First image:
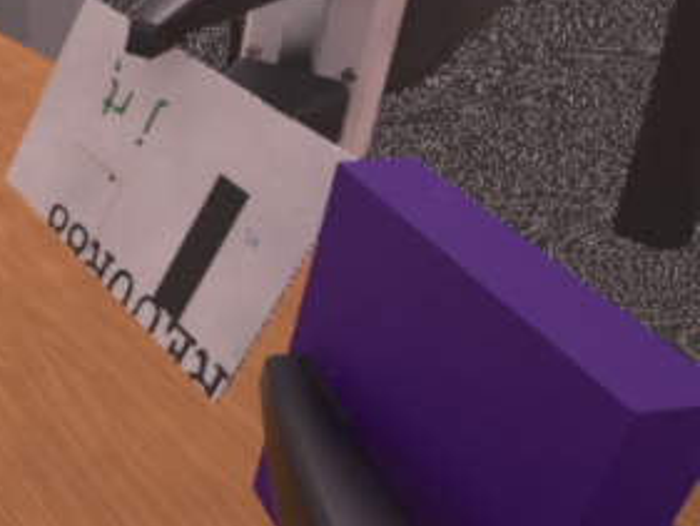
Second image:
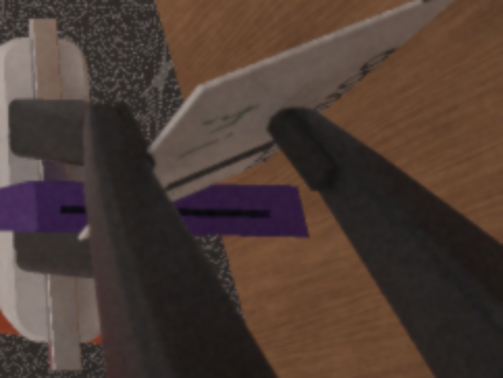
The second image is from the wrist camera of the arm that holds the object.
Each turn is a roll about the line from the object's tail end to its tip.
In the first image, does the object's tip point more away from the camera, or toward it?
Toward
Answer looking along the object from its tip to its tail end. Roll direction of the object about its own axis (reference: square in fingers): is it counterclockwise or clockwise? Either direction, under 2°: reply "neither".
Clockwise
